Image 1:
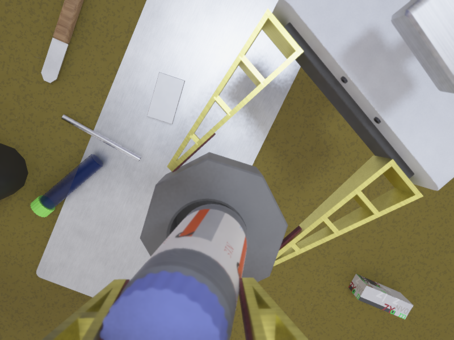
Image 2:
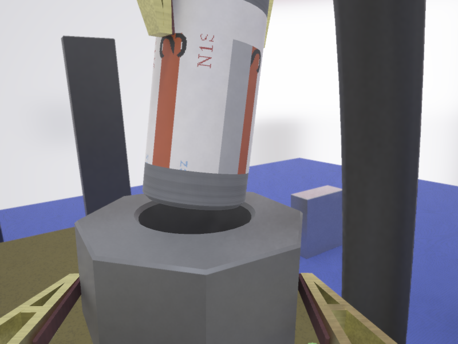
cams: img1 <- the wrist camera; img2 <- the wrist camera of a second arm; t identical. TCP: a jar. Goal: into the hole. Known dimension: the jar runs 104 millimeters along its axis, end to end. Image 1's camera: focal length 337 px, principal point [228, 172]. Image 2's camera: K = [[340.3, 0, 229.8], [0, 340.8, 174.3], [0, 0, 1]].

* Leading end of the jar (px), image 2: [194, 199]
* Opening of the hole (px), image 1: [207, 238]
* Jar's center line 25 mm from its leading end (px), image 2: [200, 139]
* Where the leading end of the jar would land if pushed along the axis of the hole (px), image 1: [214, 232]
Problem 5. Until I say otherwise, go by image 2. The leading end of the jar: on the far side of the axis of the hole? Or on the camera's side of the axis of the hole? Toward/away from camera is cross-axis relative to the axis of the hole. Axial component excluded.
Camera's side
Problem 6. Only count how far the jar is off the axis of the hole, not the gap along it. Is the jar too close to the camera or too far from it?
Too close
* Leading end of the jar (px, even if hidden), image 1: [214, 236]
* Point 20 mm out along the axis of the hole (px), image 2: [195, 166]
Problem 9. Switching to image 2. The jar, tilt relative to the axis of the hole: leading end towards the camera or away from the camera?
Towards
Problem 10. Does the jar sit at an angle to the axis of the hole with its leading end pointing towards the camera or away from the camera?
Towards
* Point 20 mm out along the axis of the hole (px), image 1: [206, 250]
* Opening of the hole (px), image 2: [195, 210]
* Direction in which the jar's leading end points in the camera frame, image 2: [-0.11, 0.99, 0.11]
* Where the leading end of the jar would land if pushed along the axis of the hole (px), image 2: [194, 215]
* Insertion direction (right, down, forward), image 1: [-0.03, -0.16, 0.99]
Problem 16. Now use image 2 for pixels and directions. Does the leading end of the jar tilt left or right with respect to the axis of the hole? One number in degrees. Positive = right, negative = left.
-6
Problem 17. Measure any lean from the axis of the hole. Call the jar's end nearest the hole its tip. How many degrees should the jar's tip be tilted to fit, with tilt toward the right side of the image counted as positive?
6°
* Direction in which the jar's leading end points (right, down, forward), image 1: [0.12, -0.15, 0.98]
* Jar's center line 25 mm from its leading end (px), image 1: [206, 251]
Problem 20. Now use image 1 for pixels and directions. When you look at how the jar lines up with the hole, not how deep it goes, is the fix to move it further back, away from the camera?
Yes
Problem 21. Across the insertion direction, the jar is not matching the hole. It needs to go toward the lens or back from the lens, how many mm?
Back from the lens, 4 mm.
